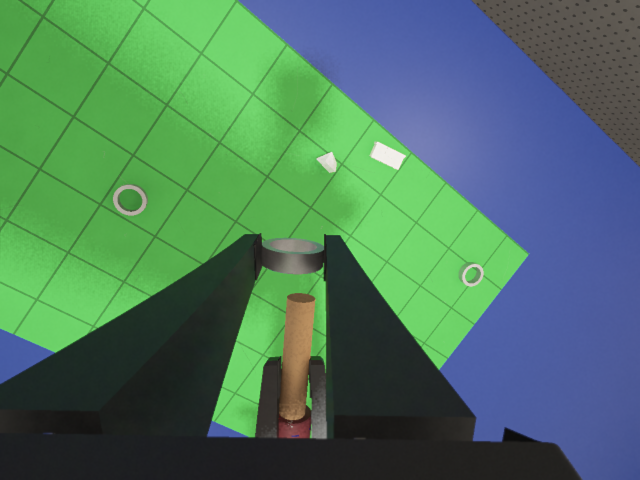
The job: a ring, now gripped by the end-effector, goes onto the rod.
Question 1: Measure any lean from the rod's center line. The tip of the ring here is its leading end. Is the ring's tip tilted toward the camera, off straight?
No.

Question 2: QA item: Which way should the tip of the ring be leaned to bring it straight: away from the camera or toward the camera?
The tip should be leaned 3° toward the camera.

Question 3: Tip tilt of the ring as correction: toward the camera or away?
As correction, the tip should be tilted 3° toward the camera.

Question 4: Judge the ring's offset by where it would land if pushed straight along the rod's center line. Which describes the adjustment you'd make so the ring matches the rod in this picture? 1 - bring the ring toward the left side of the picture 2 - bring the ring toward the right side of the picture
2
